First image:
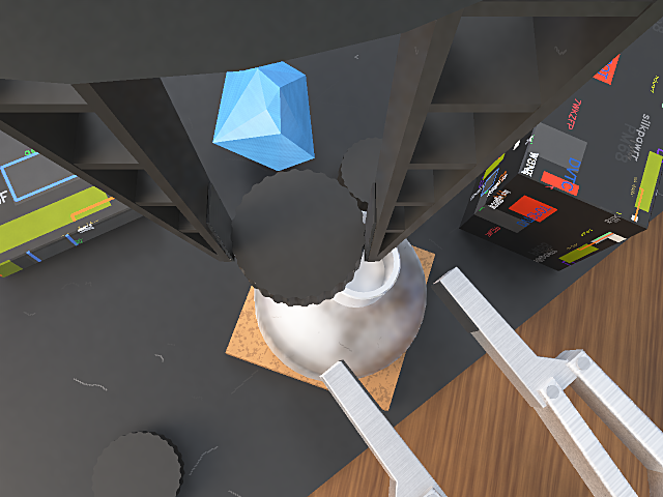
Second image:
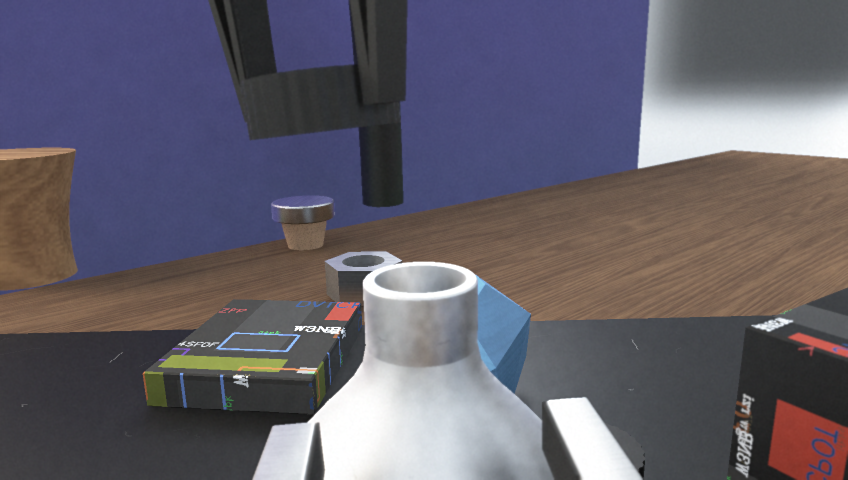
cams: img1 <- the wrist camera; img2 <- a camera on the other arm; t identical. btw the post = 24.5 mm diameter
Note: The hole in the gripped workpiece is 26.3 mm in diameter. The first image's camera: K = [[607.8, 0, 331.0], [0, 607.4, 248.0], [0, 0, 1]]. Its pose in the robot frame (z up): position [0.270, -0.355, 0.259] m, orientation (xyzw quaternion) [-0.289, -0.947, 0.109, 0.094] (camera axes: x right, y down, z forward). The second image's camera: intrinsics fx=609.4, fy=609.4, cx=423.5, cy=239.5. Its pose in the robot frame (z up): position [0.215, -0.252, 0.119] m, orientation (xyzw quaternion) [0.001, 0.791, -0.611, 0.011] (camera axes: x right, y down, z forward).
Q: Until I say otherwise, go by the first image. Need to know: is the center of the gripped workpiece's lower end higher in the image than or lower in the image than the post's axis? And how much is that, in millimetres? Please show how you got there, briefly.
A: Lower end at [300, 244], post at [362, 260]
Gap along the axis ≈ 30.7 mm
Pushed straight on, it lands at [293, 271]
Its miss has a component of 13.0 px toward the bottom of the picture
Scale that way ≈ 3.16 px/mm
Offset = 13.0 / 3.16 = 4.1 mm
Answer: 4.1 mm lower
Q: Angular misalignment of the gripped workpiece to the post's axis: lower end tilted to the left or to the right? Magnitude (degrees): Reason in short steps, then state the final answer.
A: Lower end at [300, 244]
10 mm back along its center line: [298, 234]
If it were straight, that would be at [303, 233]
The difference has a component of 4.8 px to the left
At about 4.15 px/mm, that's 4.8 / 4.15 = 1.2 mm
Its top leans asin(1.2 / 10) = 7° that way, so its lower end points to the right
Answer: 7° right
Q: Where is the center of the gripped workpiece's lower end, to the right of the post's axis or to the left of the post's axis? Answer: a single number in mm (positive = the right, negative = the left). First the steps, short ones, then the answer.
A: Lower end at [300, 244], post at [362, 260]
Gap along the axis ≈ 30.7 mm
Pushed straight on, it lands at [293, 271]
Its miss has a component of 68.4 px to the left
Scale that way ≈ 3.23 px/mm
Offset = 68.4 / 3.23 = 21.2 mm
Answer: -21.2
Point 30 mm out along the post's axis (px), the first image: [380, 233]
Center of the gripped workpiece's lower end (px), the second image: [326, 131]
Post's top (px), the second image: [420, 278]
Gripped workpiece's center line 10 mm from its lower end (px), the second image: [319, 83]
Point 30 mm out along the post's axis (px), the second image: [417, 136]
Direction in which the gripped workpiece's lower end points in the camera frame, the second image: [0.12, 0.97, 0.19]
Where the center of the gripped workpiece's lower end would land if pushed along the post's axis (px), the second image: [334, 267]
